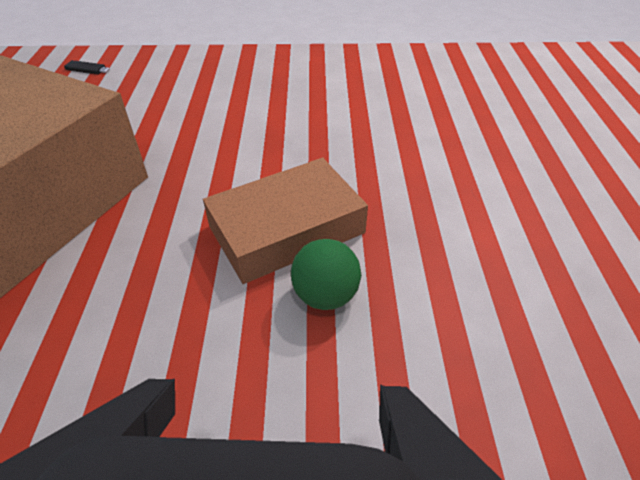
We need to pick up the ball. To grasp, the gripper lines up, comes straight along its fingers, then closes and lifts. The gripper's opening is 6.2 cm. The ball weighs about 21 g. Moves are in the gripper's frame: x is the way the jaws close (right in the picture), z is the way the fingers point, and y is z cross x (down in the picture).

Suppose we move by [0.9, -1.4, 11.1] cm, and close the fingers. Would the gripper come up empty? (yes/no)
yes
